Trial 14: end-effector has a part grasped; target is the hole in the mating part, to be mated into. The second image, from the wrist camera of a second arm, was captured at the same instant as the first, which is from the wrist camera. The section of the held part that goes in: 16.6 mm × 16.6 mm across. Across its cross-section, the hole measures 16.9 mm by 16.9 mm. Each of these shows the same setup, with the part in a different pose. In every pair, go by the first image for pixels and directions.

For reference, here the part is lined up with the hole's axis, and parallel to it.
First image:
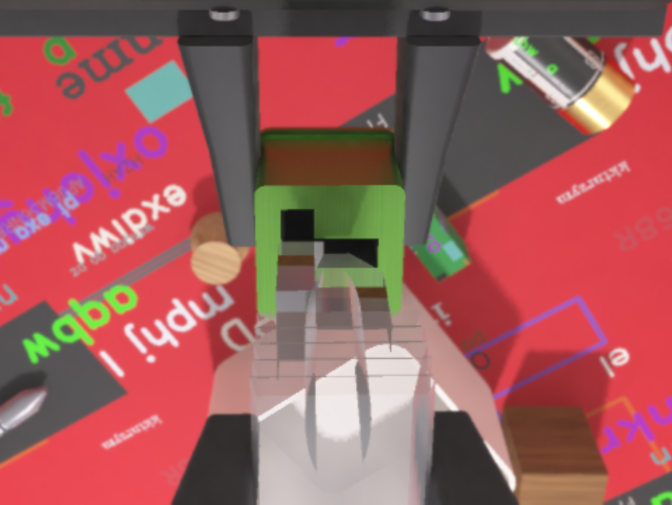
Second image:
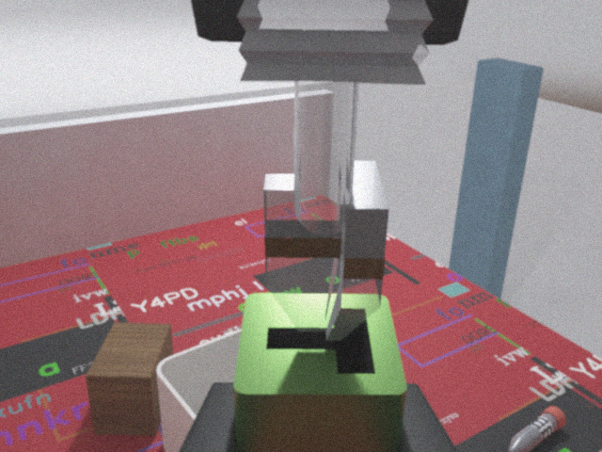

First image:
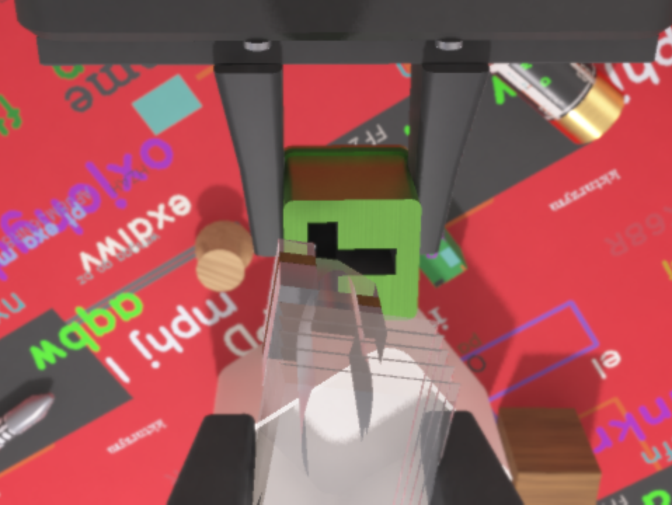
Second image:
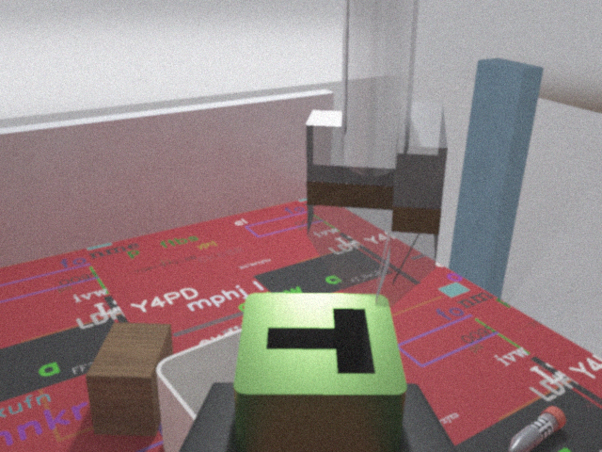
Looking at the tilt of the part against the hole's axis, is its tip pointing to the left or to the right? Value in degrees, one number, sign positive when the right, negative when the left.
-2
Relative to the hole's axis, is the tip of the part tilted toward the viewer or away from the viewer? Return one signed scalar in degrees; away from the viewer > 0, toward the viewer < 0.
1
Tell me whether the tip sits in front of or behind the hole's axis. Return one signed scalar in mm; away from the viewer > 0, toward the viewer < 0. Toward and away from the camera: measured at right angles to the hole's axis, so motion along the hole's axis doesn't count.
-7.5
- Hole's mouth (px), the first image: (351, 262)
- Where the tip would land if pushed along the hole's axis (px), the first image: (316, 229)
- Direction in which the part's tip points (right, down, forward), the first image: [-0.07, -0.34, 0.94]
